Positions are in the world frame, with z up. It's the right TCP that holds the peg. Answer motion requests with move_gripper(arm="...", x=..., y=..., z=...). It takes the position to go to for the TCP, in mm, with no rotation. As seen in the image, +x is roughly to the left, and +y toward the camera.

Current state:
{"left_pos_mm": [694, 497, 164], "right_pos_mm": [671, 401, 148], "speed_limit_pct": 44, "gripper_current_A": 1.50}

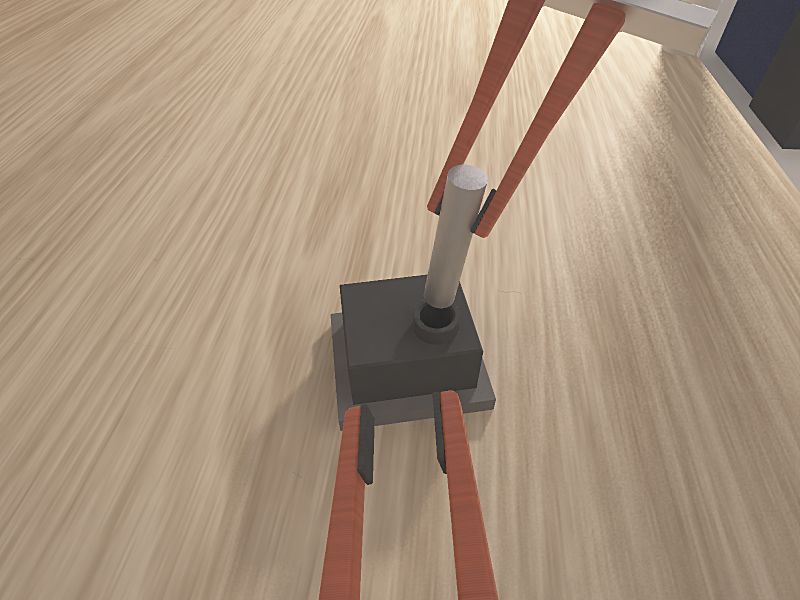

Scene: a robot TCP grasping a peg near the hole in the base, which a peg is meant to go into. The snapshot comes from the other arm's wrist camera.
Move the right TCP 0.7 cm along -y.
move_gripper(arm="right", x=671, y=394, z=148)
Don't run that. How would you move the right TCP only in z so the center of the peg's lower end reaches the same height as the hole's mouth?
move_gripper(arm="right", x=671, y=401, z=141)
